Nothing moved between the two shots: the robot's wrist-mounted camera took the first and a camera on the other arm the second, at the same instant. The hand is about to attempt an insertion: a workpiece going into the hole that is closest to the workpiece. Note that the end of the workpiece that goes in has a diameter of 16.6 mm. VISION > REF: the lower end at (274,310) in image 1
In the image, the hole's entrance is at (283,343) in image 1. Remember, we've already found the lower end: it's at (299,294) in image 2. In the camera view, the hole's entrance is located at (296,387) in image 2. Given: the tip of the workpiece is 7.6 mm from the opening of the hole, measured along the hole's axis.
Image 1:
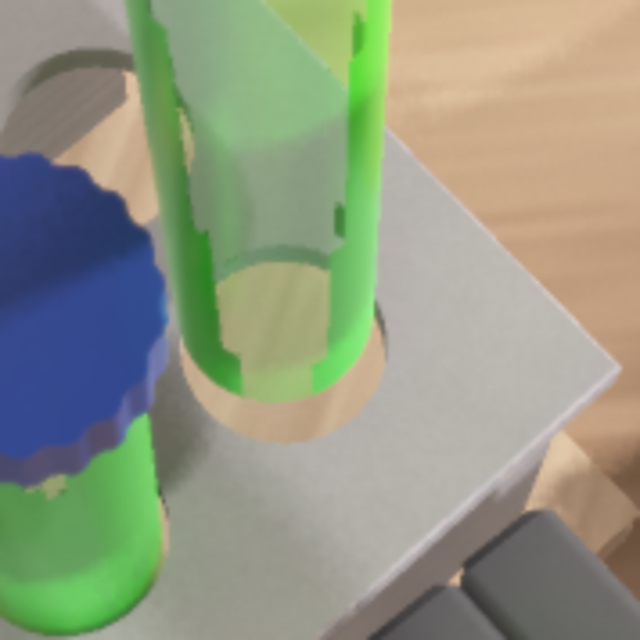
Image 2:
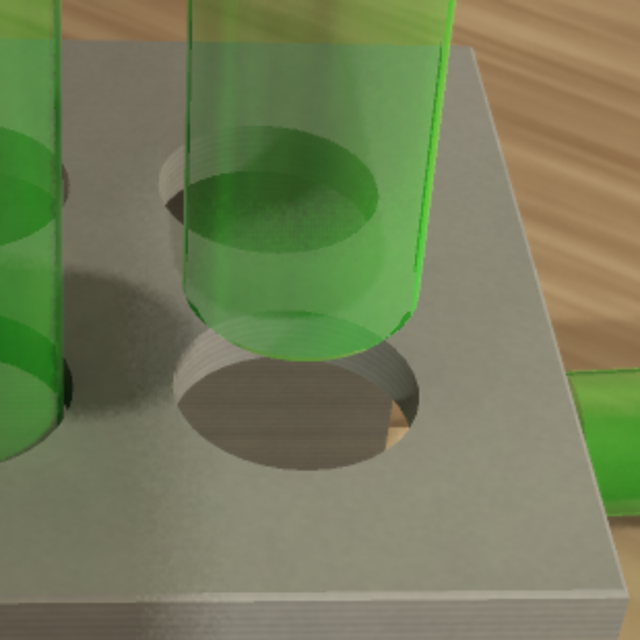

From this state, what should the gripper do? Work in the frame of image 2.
Shift the workpiece 0.9 mm to the near side. Then slide it straight in.

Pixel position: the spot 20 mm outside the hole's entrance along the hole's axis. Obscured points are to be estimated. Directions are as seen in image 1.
(286,269)

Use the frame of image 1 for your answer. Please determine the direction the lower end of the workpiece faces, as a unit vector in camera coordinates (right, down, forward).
[0.03, 0.30, 0.95]

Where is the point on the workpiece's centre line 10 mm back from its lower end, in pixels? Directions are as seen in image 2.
(308,172)

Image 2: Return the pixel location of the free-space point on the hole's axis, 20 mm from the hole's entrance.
(321,151)

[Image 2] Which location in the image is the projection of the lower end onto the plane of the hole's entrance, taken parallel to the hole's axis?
(291,378)

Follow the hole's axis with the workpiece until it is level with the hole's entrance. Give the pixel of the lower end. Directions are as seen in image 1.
(273,337)
